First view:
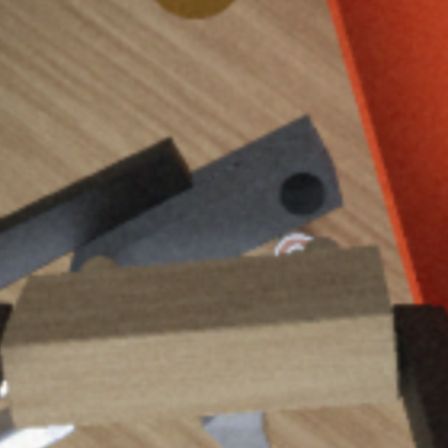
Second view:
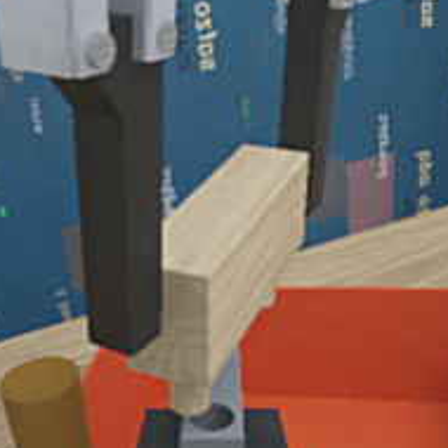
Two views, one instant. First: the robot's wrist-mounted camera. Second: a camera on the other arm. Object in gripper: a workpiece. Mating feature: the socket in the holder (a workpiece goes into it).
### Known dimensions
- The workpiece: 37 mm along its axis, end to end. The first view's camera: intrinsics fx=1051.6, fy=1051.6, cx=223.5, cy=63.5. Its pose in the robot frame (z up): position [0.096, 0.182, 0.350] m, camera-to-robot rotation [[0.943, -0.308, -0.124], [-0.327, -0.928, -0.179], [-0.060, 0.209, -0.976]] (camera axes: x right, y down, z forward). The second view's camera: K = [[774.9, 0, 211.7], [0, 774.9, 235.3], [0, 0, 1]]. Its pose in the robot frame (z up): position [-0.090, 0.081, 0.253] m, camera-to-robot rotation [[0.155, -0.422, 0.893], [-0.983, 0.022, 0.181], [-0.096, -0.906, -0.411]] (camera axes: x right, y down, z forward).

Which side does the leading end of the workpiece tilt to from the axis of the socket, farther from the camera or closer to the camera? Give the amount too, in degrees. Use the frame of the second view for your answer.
farther, 3°

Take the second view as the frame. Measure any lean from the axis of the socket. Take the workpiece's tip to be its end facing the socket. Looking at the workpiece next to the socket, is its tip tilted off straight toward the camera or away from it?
Its tip is tilted off away from the camera.

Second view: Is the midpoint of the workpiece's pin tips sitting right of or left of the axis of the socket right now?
right

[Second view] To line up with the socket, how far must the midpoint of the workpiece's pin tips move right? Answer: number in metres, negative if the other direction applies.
-0.003

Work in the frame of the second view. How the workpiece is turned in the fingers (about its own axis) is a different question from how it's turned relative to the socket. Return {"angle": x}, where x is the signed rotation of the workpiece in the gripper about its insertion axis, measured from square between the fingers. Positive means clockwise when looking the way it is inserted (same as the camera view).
{"angle": -8}

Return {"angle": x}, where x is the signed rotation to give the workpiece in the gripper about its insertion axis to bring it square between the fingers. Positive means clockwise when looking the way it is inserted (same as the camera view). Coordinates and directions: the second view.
{"angle": 8}

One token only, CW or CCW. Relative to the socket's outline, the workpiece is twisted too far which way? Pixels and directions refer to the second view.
CW

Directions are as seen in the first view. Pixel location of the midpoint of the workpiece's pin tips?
(210, 263)

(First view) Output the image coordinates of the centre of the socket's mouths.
(203, 242)

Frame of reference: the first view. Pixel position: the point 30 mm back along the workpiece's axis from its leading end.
(201, 351)

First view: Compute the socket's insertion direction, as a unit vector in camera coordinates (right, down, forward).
[0.00, -0.29, 0.96]

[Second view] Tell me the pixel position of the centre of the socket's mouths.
(212, 358)

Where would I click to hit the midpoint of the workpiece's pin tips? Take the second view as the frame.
(227, 347)

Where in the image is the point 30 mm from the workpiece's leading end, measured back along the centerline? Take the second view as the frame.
(228, 227)

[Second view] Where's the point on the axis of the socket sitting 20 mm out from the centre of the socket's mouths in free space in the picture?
(212, 279)

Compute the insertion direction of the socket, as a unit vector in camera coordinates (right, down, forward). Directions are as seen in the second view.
[0.00, 0.92, 0.40]

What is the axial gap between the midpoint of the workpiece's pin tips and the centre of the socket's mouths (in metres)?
0.003 m

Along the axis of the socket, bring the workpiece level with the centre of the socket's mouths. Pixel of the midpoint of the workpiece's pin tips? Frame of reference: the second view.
(227, 358)

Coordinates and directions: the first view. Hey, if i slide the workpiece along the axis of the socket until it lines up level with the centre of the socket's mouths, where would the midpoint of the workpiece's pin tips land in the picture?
(211, 256)
